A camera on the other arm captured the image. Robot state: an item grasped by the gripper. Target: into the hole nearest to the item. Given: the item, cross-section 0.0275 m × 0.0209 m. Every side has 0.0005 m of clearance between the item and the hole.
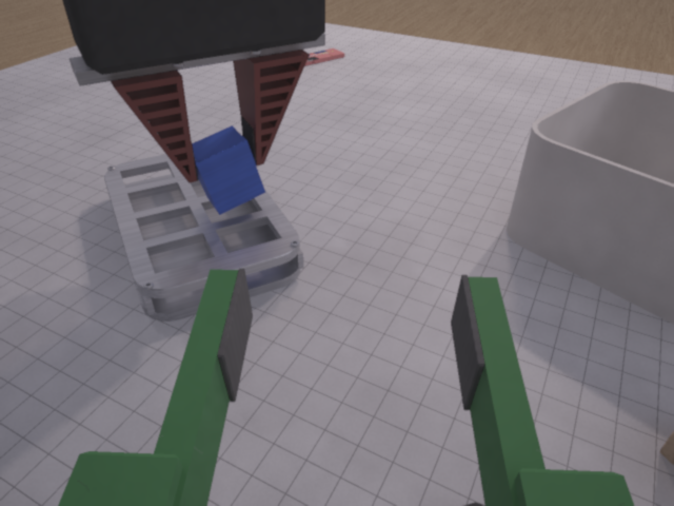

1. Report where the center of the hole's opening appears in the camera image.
[231, 206]

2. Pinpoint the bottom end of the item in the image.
[236, 195]

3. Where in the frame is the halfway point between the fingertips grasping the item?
[222, 166]

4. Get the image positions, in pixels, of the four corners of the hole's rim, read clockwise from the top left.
[200, 203], [249, 191], [262, 210], [211, 223]

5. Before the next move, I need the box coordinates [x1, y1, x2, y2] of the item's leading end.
[207, 176, 266, 215]

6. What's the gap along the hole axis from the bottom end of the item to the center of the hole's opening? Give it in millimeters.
6.6 mm

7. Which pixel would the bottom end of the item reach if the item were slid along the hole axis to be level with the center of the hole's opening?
[237, 205]

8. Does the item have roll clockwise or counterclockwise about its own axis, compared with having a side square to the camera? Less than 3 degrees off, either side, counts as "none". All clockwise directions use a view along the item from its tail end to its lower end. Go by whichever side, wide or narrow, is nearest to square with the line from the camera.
Counterclockwise

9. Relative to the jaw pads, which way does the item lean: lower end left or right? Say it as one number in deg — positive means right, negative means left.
+13

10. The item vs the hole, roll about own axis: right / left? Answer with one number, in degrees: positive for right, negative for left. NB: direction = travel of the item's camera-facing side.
+3

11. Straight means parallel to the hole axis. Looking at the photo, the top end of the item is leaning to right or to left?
left

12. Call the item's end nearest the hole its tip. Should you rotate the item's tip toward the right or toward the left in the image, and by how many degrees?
Toward the left, 13°

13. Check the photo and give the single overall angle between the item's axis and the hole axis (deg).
13
